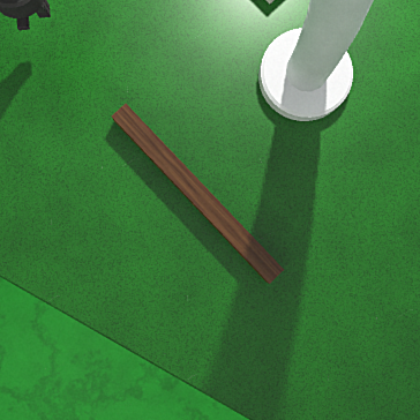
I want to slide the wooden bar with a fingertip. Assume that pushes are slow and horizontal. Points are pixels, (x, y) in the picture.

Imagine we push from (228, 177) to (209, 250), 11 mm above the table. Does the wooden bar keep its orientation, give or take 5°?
No.
